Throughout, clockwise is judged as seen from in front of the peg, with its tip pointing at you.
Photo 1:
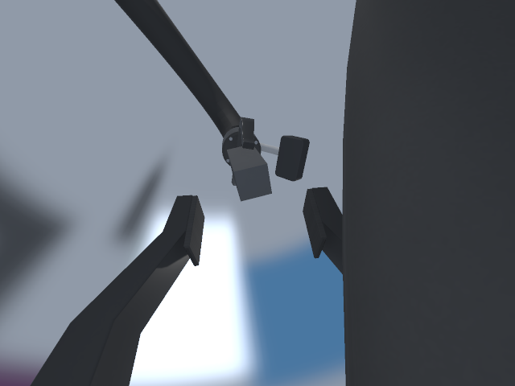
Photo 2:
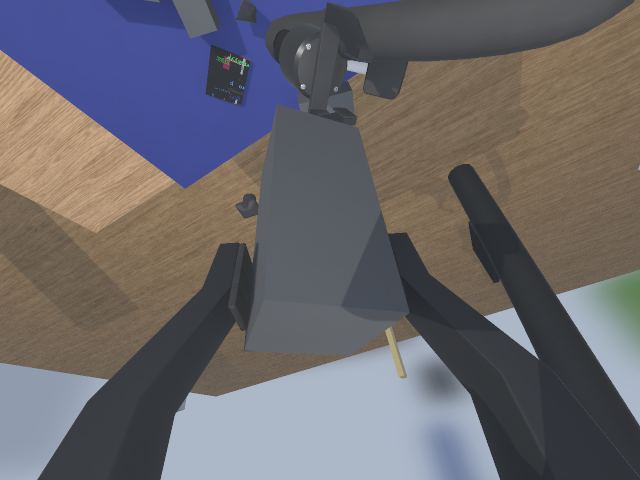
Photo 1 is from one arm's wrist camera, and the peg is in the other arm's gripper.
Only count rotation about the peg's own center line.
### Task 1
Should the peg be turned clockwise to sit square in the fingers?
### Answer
Yes

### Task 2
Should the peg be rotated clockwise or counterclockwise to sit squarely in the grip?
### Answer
Clockwise
